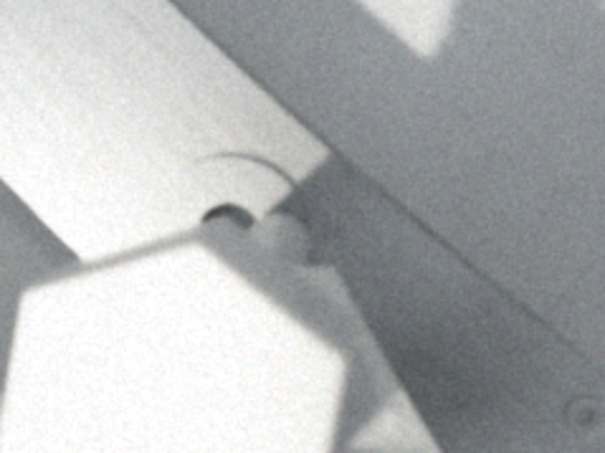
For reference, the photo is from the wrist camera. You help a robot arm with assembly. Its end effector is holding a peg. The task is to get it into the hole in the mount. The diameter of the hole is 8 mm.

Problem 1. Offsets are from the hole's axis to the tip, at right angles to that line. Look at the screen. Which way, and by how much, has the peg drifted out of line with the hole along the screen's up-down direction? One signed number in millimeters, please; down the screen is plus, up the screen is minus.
+0.9 mm
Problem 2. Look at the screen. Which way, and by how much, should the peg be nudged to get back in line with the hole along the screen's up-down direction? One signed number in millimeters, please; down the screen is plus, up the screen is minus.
-0.9 mm
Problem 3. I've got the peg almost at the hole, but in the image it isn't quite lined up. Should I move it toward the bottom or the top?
top
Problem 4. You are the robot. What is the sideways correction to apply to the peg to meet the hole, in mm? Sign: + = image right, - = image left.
-6.2 mm
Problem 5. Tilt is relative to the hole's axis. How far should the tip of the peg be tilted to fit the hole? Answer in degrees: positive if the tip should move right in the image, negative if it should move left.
-2°
